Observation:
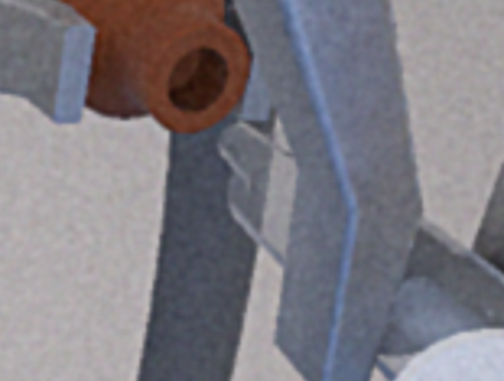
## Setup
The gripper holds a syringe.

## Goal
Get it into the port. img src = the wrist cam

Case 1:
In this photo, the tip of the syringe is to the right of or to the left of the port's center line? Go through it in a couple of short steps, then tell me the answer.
Leading end at x=235, y=140, port at x=197, y=80
Gap along the axis ≈ 26.2 mm
Pushed straight in, it lands at x=176, y=86
Its miss has a component of 19.9 px to the left
Scale that way ≈ 7.45 px/mm
Offset = 19.9 / 7.45 = 2.7 mm
=> Left
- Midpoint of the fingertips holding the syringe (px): x=403, y=366
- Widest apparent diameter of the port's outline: 70 px
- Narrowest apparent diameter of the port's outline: 55 px
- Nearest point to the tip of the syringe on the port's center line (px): x=260, y=133
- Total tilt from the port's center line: 0°
